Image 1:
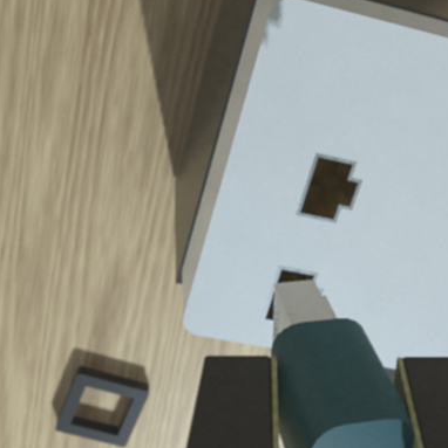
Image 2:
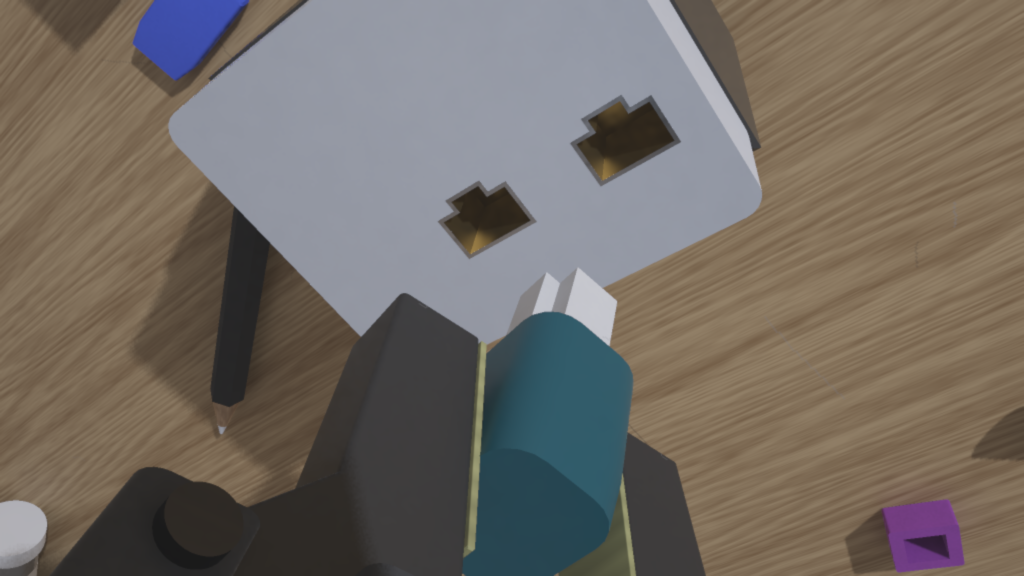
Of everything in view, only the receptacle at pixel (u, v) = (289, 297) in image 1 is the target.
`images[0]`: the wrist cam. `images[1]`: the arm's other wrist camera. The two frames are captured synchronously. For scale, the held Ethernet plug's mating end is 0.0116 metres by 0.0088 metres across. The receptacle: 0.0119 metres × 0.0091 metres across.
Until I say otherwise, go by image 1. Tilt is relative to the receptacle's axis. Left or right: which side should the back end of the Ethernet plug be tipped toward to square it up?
Left
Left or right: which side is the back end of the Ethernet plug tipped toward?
Right
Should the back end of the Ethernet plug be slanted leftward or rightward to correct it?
It should be slanted leftward.
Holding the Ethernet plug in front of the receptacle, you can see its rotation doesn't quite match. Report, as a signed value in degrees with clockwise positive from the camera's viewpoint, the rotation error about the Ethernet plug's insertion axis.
-14.7 degrees
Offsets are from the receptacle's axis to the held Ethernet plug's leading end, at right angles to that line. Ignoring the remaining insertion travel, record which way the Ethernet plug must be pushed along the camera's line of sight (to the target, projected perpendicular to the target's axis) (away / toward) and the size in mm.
Away, 13.4 mm
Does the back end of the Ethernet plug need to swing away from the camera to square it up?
No
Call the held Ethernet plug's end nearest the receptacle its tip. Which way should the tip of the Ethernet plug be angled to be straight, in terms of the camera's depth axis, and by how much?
Away from the camera, 2.5°
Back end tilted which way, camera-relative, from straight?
Away from the camera.
